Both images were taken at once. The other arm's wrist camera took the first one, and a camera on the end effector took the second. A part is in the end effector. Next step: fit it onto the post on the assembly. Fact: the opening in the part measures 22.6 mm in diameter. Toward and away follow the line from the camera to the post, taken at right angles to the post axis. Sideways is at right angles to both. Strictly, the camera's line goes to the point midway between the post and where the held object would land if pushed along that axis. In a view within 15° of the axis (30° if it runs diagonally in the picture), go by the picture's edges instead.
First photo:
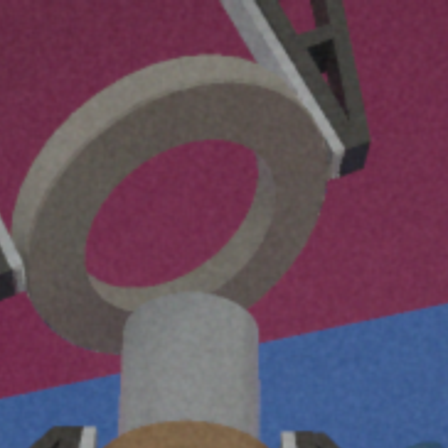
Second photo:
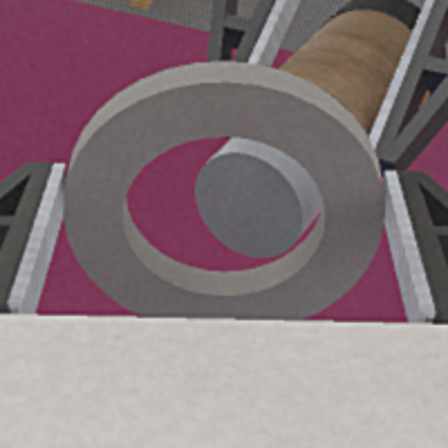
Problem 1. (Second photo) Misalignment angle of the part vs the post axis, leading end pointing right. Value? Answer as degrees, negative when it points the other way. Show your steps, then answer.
Leading end at (224, 197)
10 mm back along its center line: (223, 254)
If it were straight, that would be at (182, 241)
The difference has a component of 38.4 px right
At about 9.28 px/mm, that's 38.4 / 9.28 = 4.1 mm
Its tail end leans asin(4.1 / 10) = 24° that way, so its leading end points left
Answer: -24

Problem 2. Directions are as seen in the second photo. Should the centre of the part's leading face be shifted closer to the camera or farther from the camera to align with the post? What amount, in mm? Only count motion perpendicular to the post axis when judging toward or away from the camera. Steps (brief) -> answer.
The second photo: leading end at (224, 197), post at (247, 206)
The first photo: leading end at (181, 231), post at (191, 336)
Let g be the gap along the axis, d the offset away from the second photo's camera, and s the offset to the right in the second photo
s ≈ -2.7 mm
In the second photo it looks 1.0 mm out along the axis: 0.65 g + 0.76 d + 0.01 s = 1.0
In the first photo it looks 11.1 mm out along the axis: 0.79 g - 0.5 d - 0.35 s = 11.1
Solving: g = 8.9 mm, d = -6.3 mm
Answer: 6.3 mm farther
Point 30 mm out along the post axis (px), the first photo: (196, 135)
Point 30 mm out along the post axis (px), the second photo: (122, 343)
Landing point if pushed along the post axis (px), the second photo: (258, 162)
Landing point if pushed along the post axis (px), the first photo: (179, 296)
